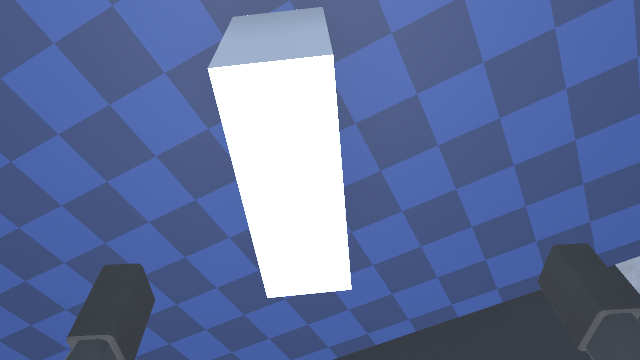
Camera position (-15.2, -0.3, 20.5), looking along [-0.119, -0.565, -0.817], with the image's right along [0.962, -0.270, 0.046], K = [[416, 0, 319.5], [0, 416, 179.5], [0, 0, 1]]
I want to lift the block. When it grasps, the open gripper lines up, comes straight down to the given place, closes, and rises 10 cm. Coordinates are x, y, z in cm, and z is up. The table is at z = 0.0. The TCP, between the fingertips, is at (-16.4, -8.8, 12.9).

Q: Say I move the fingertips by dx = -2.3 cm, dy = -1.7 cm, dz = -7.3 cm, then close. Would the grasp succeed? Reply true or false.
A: true
